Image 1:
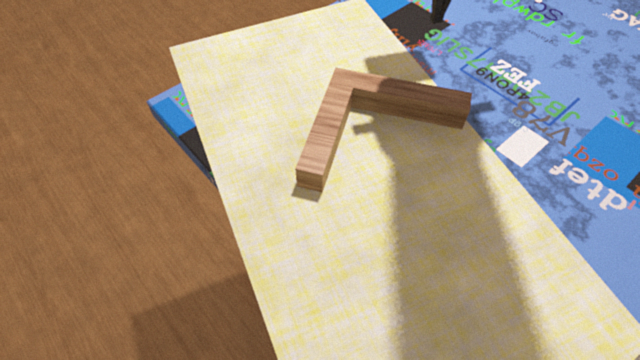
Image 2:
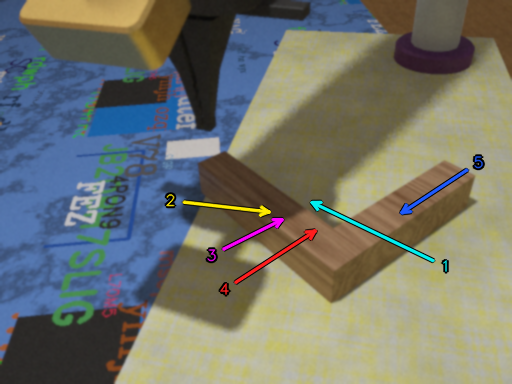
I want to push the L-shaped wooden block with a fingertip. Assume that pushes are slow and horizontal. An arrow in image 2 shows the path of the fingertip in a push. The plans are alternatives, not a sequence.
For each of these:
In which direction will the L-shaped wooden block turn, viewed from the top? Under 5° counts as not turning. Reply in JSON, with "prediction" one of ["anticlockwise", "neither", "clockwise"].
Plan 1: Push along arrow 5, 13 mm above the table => {"prediction": "clockwise"}
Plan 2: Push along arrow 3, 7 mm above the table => {"prediction": "clockwise"}
